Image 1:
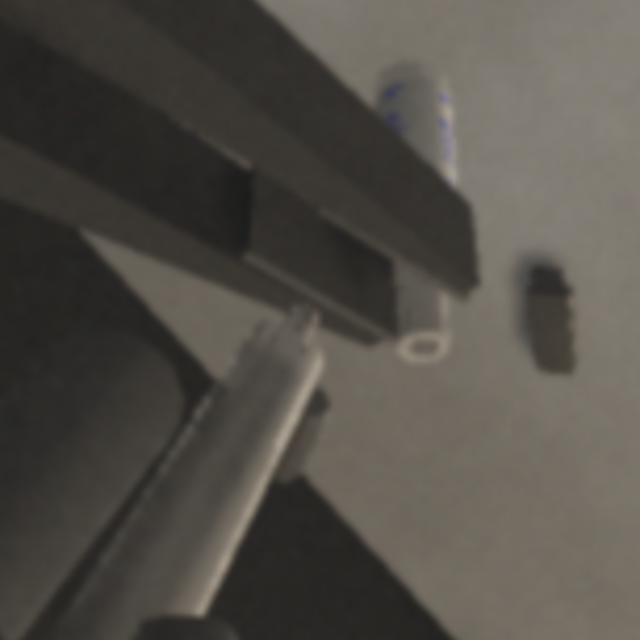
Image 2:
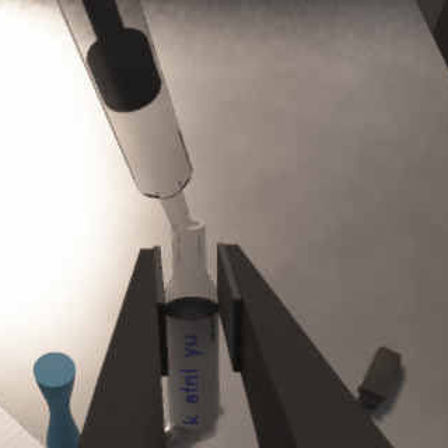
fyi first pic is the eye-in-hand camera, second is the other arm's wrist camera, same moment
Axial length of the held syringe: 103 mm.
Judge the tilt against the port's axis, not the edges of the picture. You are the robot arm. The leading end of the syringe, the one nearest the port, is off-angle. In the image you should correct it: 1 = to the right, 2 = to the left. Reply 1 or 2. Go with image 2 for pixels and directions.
2

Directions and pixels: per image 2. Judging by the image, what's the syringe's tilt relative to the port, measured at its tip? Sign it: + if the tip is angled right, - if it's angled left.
12°

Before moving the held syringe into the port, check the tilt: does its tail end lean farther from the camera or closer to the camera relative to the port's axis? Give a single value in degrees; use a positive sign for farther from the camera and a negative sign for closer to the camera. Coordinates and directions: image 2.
-32

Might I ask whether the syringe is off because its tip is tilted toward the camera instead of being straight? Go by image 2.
No

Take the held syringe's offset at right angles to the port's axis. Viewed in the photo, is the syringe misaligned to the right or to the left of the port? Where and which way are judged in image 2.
Left

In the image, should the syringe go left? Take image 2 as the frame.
No

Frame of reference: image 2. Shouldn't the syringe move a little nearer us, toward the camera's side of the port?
No

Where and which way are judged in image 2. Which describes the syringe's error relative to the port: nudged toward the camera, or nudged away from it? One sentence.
It's nudged toward the camera.
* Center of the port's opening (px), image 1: (423, 347)
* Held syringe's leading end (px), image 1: (304, 316)
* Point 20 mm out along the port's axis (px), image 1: (429, 480)
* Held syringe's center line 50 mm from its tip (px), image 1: (175, 544)
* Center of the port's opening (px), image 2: (188, 223)
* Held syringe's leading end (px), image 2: (181, 224)
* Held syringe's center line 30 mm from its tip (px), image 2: (127, 78)
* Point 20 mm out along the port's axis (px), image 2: (185, 121)
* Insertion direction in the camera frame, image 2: [0.02, 0.85, 0.53]
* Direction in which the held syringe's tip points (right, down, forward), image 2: [0.22, 0.42, 0.88]
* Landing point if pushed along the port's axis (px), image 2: (183, 271)
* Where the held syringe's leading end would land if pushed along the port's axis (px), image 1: (306, 260)
